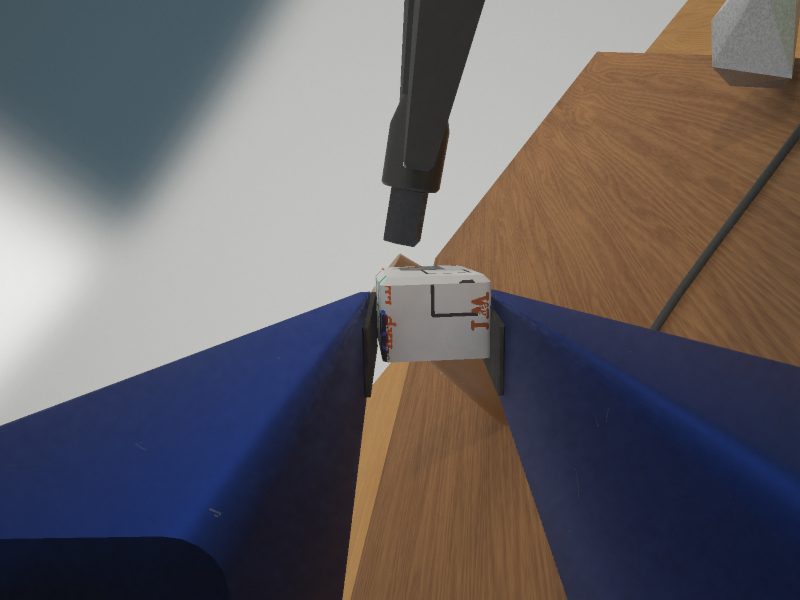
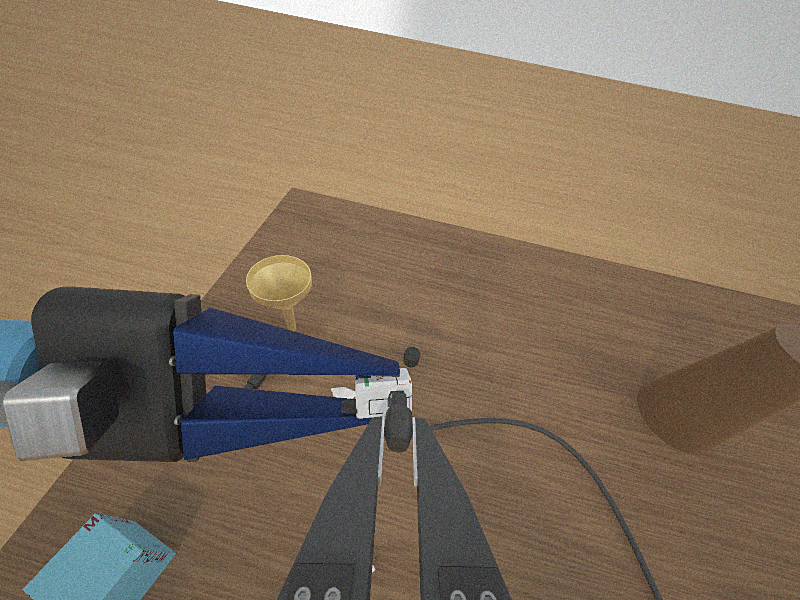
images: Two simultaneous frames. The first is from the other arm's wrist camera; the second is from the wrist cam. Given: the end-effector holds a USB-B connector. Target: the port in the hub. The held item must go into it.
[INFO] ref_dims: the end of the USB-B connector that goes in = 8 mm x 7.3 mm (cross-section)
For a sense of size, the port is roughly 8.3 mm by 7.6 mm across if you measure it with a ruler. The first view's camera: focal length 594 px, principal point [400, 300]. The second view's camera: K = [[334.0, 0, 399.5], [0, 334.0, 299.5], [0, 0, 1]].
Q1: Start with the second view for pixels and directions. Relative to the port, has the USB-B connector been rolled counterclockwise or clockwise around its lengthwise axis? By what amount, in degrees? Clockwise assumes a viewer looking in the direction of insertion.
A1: 14.4° clockwise
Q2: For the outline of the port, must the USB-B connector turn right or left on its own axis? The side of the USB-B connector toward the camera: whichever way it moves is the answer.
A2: Left
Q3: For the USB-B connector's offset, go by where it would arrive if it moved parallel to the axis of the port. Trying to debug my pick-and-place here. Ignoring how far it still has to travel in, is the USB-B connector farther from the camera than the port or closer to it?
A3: Closer
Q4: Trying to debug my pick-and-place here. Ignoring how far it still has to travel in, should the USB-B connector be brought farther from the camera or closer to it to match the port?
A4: Farther
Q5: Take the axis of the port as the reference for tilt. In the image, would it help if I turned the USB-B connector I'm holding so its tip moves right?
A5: No
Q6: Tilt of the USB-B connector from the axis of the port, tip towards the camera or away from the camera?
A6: Towards
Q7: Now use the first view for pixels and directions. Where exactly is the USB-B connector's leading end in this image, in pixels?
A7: [401, 241]
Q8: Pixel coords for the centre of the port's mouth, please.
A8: [420, 268]
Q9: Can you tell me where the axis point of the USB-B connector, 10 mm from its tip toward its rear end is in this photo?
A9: [408, 197]
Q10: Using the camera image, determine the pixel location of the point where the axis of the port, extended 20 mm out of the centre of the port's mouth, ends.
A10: [418, 177]
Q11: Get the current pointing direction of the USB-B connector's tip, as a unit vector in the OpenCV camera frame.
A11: [-0.16, 0.95, 0.27]
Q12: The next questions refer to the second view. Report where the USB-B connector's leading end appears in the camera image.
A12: [399, 397]
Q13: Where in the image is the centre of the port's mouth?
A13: [396, 398]
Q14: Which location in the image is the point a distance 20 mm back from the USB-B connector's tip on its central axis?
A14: [398, 426]
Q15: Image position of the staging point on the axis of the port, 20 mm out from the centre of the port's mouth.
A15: [402, 420]
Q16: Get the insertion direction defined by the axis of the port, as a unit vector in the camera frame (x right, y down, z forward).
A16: [-0.15, -0.25, 0.96]
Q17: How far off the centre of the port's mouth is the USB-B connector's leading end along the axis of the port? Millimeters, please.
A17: 6.1 mm
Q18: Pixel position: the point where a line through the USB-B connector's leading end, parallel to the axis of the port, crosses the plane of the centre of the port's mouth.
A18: [397, 391]
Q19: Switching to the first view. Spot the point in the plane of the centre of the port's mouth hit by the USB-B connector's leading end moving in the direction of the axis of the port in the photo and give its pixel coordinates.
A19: [402, 269]
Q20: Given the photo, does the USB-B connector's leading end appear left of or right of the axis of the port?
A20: Left
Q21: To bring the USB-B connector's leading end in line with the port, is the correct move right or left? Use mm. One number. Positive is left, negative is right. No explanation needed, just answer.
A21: -4.1
